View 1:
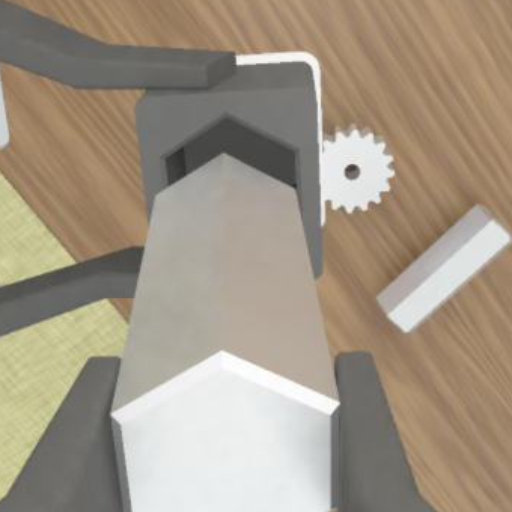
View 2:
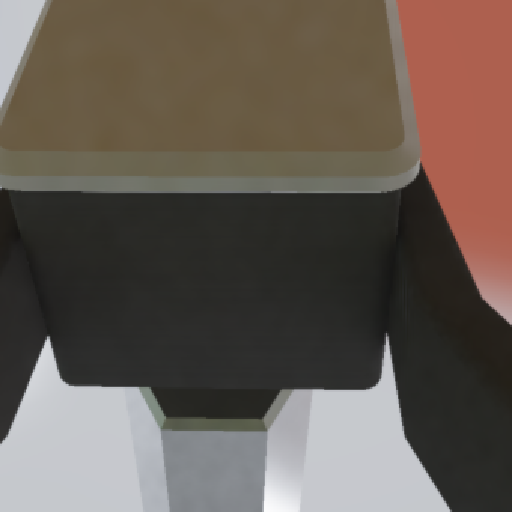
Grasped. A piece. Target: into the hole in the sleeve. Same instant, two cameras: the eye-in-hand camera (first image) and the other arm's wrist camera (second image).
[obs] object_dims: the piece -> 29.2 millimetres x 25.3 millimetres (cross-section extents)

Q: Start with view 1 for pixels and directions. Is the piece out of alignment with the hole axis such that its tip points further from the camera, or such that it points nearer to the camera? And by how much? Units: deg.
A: Nearer, 2 degrees

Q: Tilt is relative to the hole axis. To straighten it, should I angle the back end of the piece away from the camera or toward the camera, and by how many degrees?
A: Toward the camera, 2 degrees

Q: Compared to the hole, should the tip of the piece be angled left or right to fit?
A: Right.

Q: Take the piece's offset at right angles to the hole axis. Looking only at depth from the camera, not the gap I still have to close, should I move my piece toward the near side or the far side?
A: Toward the near side.

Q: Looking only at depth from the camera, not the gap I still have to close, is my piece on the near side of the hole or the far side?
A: It's on the far side.

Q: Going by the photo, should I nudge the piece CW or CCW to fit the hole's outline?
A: Nudge it 2° CCW.
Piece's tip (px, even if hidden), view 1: [227, 227]
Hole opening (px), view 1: [232, 192]
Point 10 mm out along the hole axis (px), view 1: [229, 208]
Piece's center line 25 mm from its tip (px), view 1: [227, 284]
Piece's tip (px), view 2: [217, 346]
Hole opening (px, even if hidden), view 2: [226, 276]
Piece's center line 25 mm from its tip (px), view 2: [219, 432]
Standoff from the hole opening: 0.0151 m
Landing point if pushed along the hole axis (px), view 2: [211, 277]
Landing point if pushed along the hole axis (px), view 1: [232, 202]

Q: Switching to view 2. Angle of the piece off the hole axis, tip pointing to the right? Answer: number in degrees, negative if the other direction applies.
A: 2
